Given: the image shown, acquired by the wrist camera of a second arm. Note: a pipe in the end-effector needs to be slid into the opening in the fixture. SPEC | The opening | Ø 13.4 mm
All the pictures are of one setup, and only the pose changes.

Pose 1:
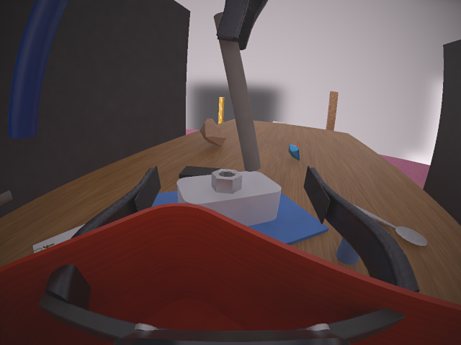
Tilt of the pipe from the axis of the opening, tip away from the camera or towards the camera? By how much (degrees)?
away, 3°

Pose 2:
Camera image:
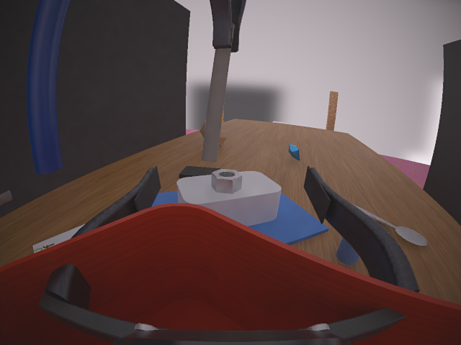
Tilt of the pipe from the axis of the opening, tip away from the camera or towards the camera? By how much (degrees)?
towards, 7°

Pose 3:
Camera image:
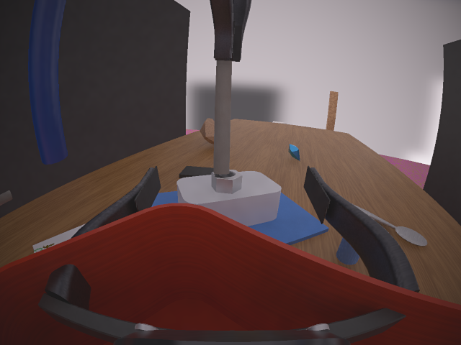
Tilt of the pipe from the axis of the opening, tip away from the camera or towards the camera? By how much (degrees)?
towards, 13°

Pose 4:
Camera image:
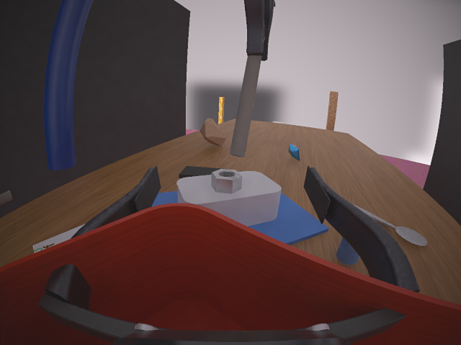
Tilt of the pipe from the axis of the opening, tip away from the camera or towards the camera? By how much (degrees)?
towards, 19°

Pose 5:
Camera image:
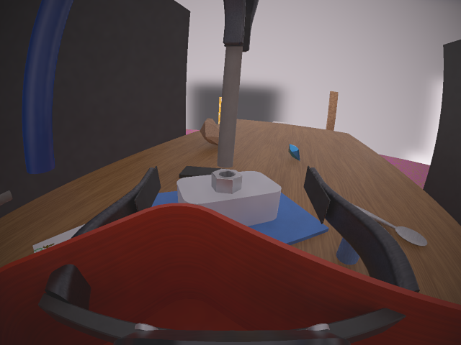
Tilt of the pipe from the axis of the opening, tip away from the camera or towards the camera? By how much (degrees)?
towards, 2°

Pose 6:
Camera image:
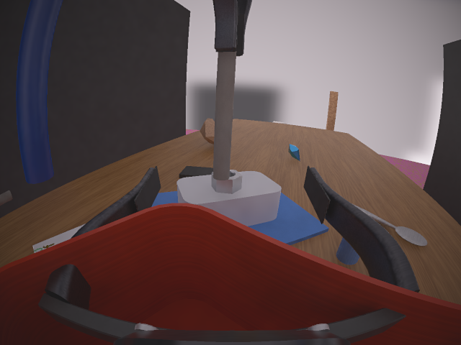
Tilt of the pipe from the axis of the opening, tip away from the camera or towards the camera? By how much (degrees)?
away, 1°

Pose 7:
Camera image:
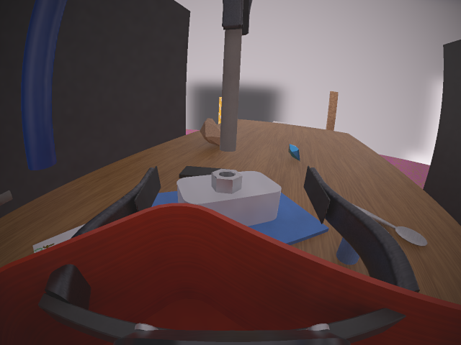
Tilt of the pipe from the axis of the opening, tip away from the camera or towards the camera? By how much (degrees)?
0°
